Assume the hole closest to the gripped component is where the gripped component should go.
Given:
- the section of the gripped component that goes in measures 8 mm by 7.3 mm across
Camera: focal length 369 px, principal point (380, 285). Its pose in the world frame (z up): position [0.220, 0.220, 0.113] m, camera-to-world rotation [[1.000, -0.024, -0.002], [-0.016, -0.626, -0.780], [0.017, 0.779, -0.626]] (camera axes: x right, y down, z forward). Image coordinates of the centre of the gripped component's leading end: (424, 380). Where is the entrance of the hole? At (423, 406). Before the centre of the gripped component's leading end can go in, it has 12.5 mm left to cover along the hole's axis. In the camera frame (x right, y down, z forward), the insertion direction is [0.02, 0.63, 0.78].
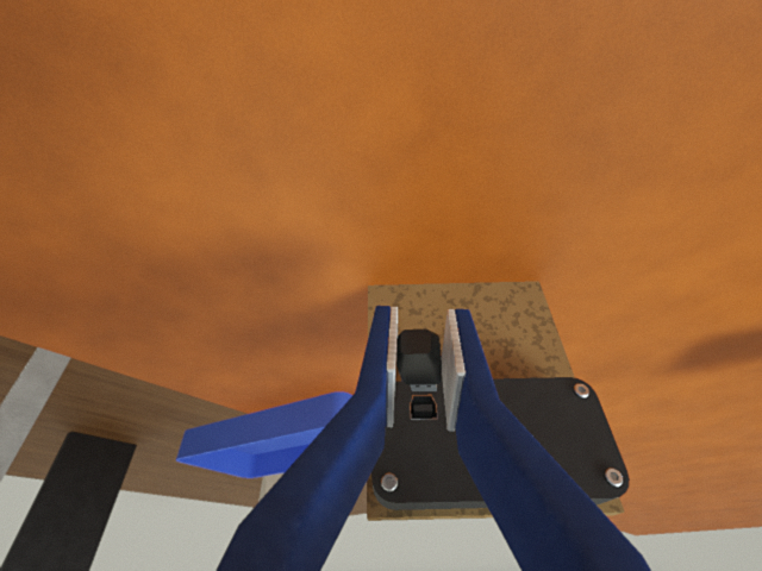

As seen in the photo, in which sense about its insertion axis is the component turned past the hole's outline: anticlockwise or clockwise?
clockwise
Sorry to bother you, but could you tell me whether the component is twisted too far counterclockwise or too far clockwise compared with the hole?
Clockwise
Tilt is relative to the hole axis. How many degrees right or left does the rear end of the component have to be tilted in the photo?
7° right.
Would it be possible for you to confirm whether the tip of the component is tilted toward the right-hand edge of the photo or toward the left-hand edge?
It is tilted toward the right-hand edge.
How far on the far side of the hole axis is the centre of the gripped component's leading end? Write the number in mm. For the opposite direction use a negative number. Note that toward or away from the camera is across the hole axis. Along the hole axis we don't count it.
3.8
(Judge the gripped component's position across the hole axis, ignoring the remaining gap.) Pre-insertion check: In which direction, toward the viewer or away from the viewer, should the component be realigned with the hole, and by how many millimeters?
Toward the viewer, 3.8 mm
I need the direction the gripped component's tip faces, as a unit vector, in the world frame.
[0.16, -0.98, -0.09]
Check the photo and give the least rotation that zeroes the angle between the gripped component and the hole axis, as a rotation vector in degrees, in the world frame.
[-5, 0, -9]
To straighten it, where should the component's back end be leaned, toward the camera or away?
It should be leaned away from the camera.
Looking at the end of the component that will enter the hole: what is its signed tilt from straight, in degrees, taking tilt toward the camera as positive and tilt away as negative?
-7°
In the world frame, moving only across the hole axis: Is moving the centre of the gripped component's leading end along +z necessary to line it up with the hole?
yes
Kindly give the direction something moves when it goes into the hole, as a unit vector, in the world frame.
[0.00, -1.00, 0.00]
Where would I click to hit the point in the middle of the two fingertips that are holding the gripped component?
(420, 335)
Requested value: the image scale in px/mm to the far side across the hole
2.8
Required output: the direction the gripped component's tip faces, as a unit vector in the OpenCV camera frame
[0.17, 0.54, 0.82]
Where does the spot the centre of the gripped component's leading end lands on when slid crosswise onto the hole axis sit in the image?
(426, 392)
